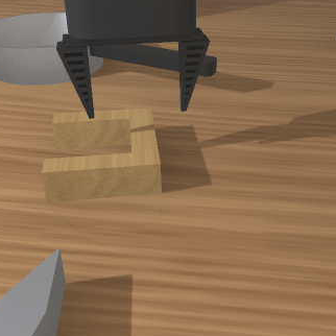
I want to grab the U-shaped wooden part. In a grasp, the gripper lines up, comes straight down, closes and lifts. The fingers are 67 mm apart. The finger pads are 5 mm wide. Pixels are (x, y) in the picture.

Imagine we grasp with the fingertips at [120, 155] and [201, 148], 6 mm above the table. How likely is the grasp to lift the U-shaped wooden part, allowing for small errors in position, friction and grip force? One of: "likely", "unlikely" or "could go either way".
likely
